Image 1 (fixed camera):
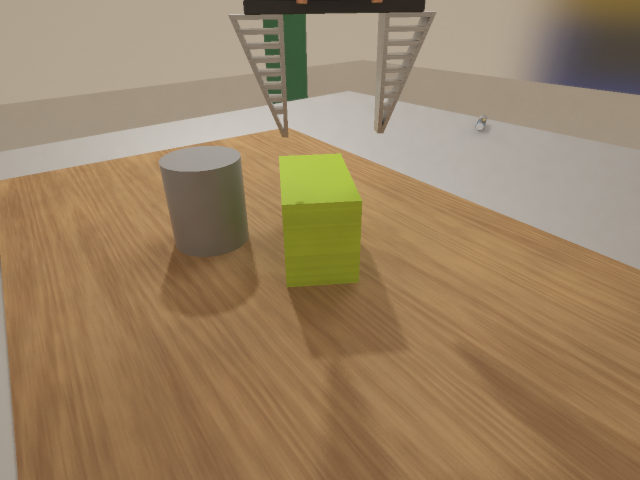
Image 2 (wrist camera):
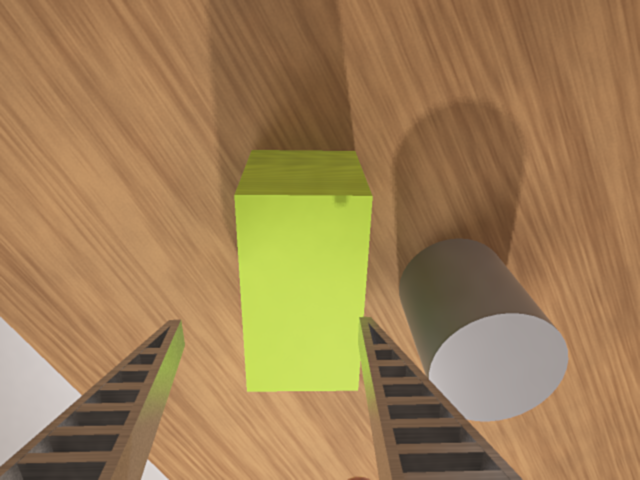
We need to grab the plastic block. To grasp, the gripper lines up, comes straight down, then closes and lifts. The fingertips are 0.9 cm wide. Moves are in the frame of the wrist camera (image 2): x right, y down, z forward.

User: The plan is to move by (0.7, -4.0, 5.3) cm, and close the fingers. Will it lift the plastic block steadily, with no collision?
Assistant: Yes

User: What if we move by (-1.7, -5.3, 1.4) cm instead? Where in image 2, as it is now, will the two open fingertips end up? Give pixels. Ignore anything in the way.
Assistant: (141, 154) and (300, 154)

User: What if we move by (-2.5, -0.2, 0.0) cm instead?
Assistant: (96, 326) and (272, 323)

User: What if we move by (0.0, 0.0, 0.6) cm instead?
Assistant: (189, 328) and (356, 325)

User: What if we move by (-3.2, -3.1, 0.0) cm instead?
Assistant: (69, 224) and (246, 222)
